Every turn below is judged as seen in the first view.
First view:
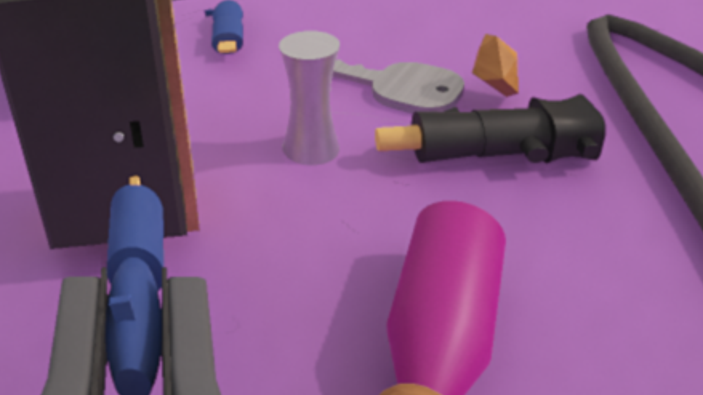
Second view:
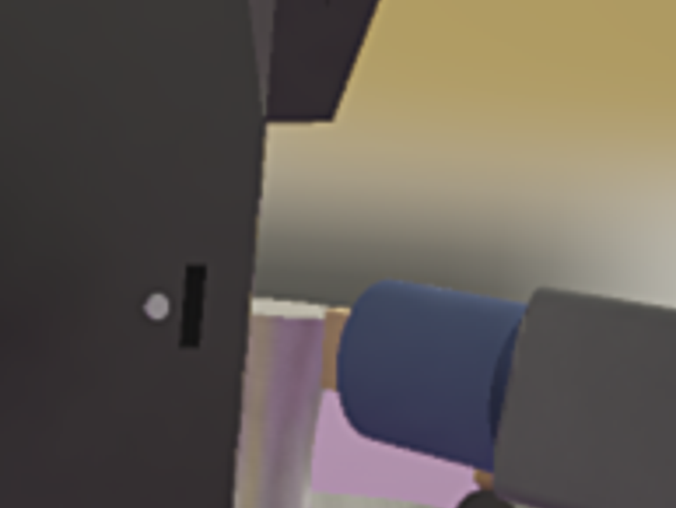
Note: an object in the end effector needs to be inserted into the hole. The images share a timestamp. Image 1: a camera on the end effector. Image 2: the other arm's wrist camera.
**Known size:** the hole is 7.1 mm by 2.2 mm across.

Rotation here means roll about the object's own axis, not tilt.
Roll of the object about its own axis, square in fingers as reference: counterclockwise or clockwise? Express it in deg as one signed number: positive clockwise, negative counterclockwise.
-11
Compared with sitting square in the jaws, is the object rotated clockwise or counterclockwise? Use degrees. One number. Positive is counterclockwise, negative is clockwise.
11
